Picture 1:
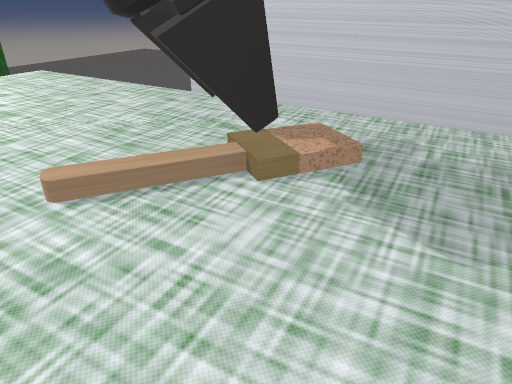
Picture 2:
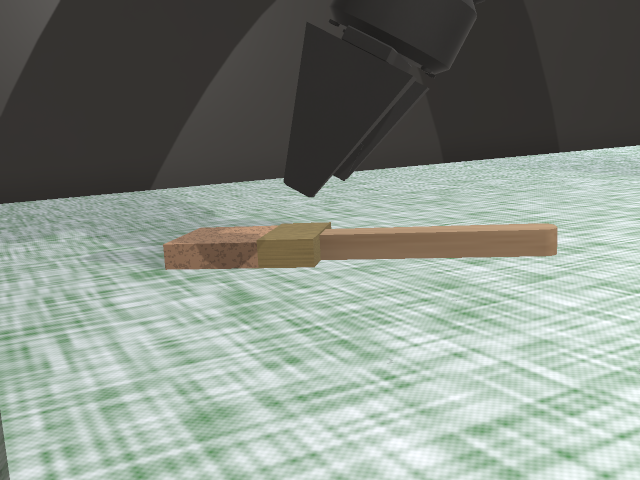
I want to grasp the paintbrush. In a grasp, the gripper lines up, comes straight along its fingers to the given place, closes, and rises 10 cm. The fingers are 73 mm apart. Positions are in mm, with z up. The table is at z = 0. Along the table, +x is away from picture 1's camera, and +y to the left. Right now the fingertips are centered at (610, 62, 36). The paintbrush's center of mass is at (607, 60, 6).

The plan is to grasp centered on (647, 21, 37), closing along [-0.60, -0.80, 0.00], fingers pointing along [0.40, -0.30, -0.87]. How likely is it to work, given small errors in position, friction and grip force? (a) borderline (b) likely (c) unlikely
c
